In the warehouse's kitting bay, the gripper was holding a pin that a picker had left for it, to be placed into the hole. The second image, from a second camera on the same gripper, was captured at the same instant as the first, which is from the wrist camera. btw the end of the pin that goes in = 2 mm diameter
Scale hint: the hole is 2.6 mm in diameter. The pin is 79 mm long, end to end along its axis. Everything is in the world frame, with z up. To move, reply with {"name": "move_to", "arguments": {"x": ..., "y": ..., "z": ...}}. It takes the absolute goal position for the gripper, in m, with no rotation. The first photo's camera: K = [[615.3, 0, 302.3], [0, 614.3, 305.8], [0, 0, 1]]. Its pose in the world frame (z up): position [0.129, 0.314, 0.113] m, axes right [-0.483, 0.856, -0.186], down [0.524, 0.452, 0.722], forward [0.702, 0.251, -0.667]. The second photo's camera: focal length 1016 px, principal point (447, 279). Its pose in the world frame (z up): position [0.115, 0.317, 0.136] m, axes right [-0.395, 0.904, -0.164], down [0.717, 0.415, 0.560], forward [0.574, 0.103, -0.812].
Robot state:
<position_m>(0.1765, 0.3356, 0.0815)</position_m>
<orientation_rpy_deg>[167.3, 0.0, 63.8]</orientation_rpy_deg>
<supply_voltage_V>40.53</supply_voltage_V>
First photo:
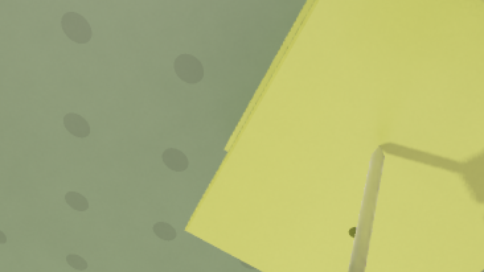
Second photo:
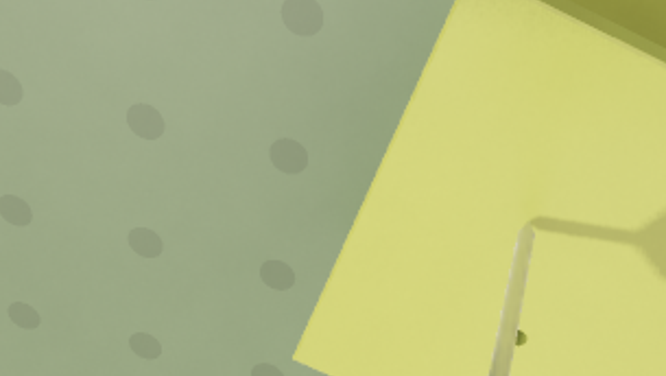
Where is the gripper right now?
(0.1765, 0.3356, 0.0815)
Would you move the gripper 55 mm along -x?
{"name": "move_to", "arguments": {"x": 0.1215, "y": 0.3356, "z": 0.0815}}
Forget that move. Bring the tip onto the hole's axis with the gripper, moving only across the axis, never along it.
{"name": "move_to", "arguments": {"x": 0.1930, "y": 0.3420, "z": 0.0815}}
